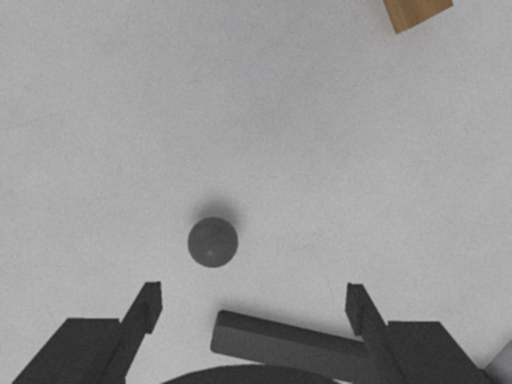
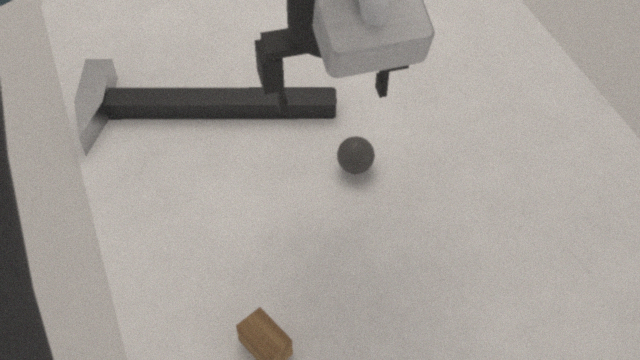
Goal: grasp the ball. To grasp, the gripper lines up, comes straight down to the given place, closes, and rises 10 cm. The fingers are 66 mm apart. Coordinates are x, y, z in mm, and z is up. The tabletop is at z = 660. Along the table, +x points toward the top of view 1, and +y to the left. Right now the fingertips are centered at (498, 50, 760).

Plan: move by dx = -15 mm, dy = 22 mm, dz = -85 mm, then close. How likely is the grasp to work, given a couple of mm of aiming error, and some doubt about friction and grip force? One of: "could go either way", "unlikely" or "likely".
likely
